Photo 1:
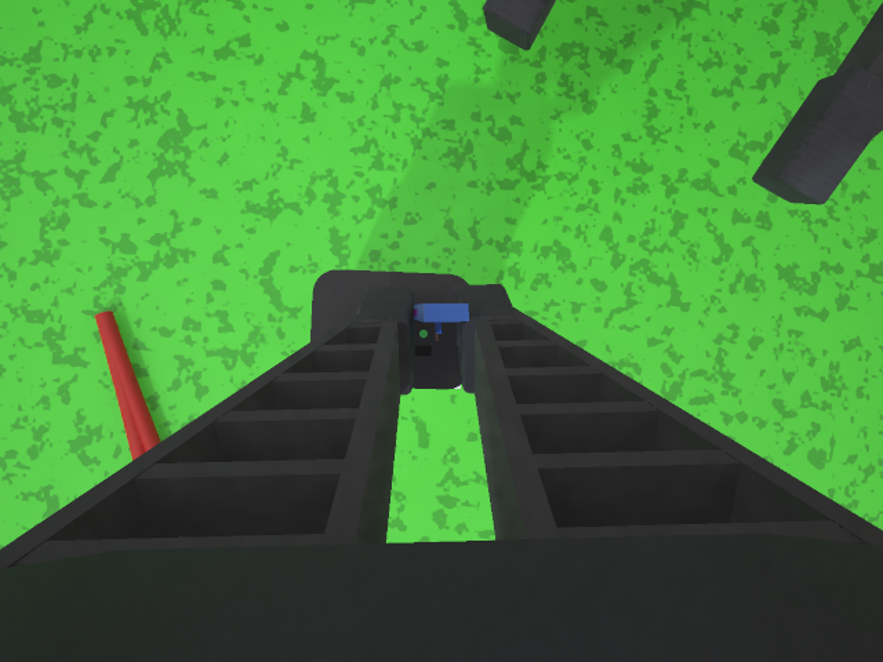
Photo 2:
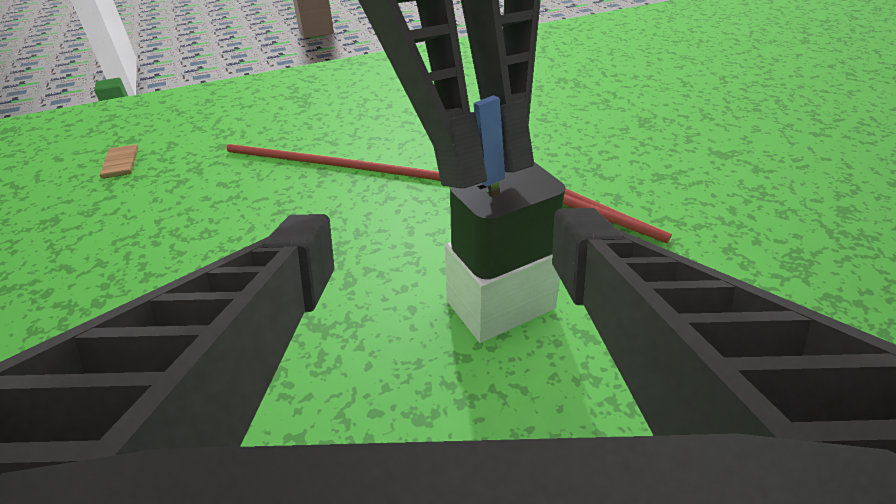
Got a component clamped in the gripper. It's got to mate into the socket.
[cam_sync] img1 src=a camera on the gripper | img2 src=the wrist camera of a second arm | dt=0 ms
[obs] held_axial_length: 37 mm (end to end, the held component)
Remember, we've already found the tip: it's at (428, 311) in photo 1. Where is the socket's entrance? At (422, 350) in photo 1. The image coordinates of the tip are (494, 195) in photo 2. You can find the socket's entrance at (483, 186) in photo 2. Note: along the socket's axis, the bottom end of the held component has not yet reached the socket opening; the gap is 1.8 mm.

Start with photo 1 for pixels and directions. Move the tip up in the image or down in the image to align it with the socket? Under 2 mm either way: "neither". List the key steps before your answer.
Tip at (428, 311), socket at (422, 350)
Gap along the axis ≈ 1.8 mm
Pushed straight in, it lands at (428, 312)
Its miss has a component of 37.8 px up in the image
Scale that way ≈ 4.03 px/mm
Offset = 37.8 / 4.03 = 9.4 mm
Answer: down
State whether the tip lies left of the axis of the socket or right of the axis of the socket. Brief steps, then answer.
Tip at (428, 311), socket at (422, 350)
Gap along the axis ≈ 1.8 mm
Pushed straight in, it lands at (428, 312)
Its miss has a component of 5.1 px right
Scale that way ≈ 4.04 px/mm
Offset = 5.1 / 4.04 = 1.3 mm
Answer: right
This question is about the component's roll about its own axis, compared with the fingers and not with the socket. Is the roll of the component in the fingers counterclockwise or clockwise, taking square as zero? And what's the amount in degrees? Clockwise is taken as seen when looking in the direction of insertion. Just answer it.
1° clockwise
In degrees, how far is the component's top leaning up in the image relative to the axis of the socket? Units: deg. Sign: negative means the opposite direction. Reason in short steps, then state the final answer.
Tip at (428, 311)
30 mm back along its center line: (442, 312)
If it were straight, that would be at (433, 296)
The difference has a component of 15.6 px down in the image
At about 5.09 px/mm, that's 15.6 / 5.09 = 3.1 mm
Its top leans asin(3.1 / 30) = 6° that way, so its tip points up in the image
Answer: -6
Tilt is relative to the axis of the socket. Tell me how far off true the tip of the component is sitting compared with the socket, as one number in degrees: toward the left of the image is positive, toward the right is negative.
3°
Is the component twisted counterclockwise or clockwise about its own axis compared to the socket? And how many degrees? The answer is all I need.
3° counterclockwise
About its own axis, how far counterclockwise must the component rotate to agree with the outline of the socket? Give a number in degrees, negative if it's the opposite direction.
-3
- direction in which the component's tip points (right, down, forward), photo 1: [-0.11, -0.03, 0.99]
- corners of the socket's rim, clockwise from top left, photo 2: (476, 186), (485, 183), (489, 186), (480, 189)
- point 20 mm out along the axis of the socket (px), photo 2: (484, 139)
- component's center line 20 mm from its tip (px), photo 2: (490, 146)
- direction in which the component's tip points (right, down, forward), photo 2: [0.13, 0.79, 0.60]
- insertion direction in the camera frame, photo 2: [0.02, 0.76, 0.65]
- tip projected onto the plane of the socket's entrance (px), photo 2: (494, 199)
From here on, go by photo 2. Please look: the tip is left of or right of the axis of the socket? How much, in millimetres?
4.4 mm right
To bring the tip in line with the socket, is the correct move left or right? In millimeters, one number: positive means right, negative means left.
-4.4
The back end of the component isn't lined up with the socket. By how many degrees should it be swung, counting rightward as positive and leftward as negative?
+6°
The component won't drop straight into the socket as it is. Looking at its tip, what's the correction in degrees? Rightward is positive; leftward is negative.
-6°
